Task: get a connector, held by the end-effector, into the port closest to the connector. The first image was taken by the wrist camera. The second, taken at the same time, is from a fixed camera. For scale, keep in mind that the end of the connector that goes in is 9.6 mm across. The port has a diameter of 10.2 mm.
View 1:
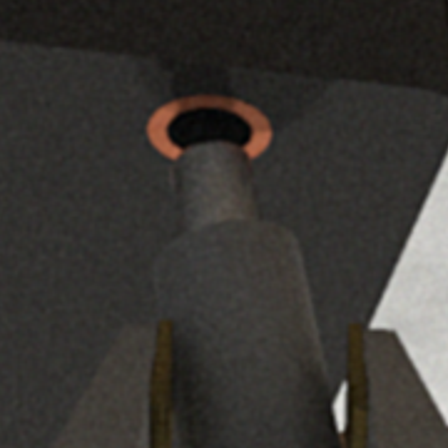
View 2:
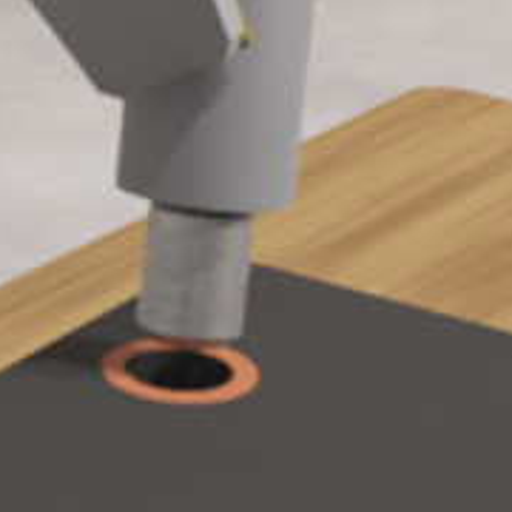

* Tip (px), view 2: x=187, y=341
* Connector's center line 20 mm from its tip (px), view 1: x=235, y=309
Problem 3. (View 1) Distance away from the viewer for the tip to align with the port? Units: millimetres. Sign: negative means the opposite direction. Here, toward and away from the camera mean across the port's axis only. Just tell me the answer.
-0.6
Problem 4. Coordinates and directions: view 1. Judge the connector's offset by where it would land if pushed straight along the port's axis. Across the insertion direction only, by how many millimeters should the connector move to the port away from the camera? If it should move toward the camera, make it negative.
-0.6 mm
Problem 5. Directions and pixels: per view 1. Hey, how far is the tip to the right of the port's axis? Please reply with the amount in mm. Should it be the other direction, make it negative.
0.0
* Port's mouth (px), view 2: x=179, y=370
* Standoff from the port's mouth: 3.1 mm
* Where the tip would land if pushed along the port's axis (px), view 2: x=185, y=372
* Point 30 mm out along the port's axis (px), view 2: x=197, y=63
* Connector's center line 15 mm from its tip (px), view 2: x=204, y=182
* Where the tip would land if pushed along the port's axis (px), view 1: x=209, y=135
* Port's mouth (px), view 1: x=209, y=131
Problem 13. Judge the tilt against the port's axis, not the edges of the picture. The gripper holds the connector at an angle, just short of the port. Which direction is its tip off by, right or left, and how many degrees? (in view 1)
Left, 10.5 degrees
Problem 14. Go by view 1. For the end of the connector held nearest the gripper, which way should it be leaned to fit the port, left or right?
left
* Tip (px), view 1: x=208, y=157
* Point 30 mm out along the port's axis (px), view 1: x=198, y=369
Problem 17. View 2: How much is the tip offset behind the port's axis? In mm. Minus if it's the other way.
-0.3
